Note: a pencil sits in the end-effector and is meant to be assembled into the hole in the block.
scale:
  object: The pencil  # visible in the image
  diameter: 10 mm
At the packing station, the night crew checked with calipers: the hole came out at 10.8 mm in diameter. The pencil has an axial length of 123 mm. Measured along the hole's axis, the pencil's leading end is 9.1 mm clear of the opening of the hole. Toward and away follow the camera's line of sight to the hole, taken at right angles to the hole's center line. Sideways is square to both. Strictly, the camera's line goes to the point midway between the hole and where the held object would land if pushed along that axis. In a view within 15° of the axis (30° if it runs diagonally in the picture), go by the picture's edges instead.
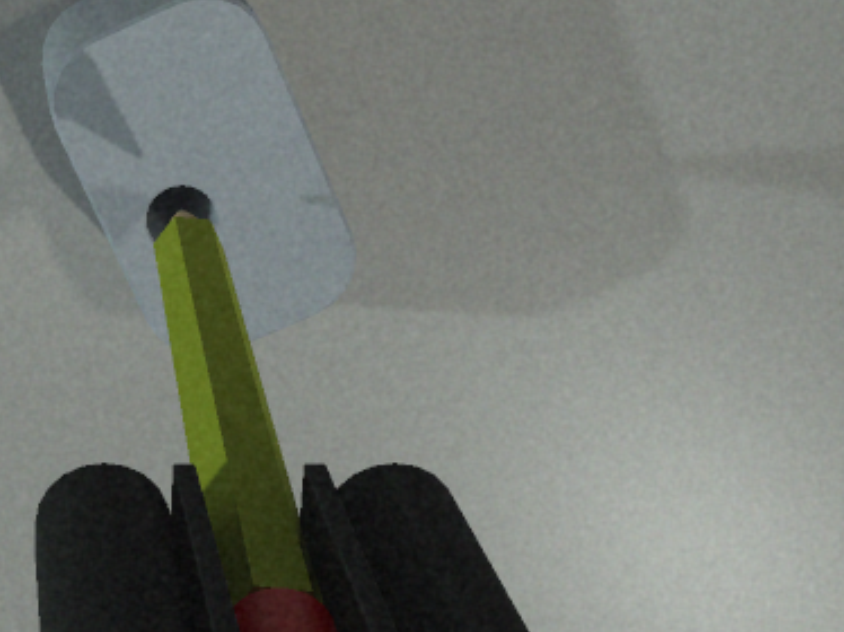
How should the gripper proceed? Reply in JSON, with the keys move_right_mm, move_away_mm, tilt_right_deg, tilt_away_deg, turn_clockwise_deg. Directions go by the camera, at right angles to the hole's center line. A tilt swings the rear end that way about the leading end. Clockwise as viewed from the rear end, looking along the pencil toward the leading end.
{"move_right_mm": -0.3, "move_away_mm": 4.4, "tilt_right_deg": 2, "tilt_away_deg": 1, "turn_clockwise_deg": 0}

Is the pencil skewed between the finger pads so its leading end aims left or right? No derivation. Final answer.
Right
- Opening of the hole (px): (181, 219)
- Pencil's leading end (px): (180, 212)
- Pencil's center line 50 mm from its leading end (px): (211, 347)
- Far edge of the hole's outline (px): (192, 249)
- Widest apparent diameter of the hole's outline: 70 px
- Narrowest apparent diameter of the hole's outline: 65 px
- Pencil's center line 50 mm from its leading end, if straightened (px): (229, 346)
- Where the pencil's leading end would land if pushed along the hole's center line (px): (173, 193)
